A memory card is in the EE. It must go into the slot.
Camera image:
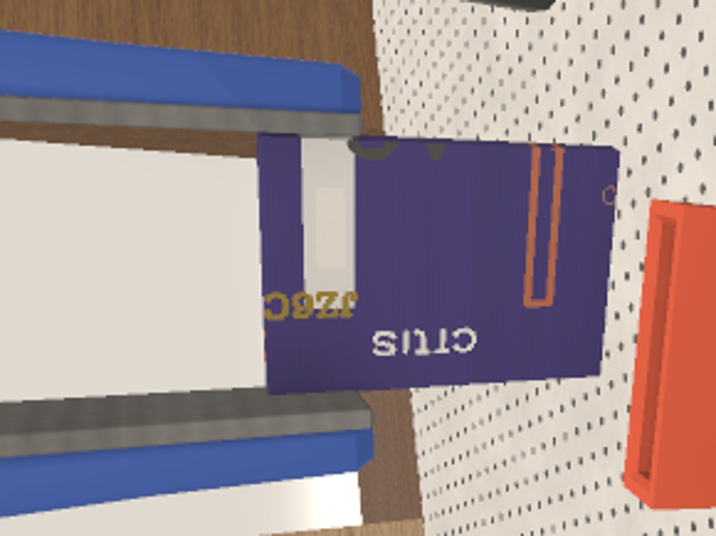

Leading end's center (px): (607, 265)
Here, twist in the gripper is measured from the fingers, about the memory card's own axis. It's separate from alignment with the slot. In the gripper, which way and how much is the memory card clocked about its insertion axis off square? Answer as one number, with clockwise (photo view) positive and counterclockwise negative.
12°
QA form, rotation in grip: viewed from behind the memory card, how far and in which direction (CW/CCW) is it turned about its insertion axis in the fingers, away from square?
12° CW
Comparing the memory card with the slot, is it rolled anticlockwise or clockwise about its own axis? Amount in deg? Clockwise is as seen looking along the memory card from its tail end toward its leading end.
Clockwise, 12 deg
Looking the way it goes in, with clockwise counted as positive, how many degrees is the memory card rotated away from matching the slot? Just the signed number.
+12
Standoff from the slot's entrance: 3.8 mm
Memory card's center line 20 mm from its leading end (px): (403, 267)
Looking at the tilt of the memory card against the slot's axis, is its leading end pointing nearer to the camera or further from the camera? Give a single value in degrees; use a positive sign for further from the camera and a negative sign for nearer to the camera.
1
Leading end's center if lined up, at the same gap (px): (616, 352)
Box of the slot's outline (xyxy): [631, 221, 673, 484]
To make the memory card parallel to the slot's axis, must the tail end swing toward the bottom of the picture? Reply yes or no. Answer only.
No
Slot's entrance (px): (651, 353)
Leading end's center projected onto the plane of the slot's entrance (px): (642, 267)
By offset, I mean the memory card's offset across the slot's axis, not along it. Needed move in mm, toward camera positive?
3.7 mm
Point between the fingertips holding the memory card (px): (358, 268)
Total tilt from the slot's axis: 5 deg
